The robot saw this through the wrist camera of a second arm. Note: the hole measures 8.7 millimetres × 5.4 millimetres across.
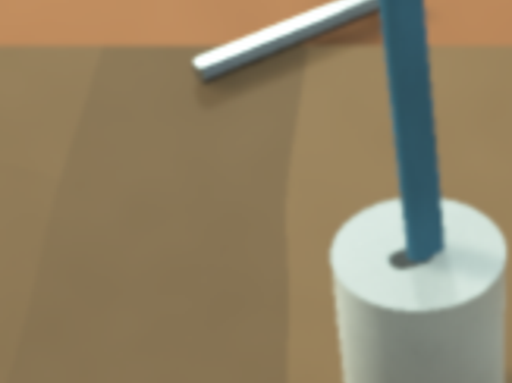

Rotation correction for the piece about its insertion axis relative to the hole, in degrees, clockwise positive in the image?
+16
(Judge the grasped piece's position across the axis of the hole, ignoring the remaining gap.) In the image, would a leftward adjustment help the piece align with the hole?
Yes
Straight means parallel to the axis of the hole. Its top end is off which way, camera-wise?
Away from the camera.
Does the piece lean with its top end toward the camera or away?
away
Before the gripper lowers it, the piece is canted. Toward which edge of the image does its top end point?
Left
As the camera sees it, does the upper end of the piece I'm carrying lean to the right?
No
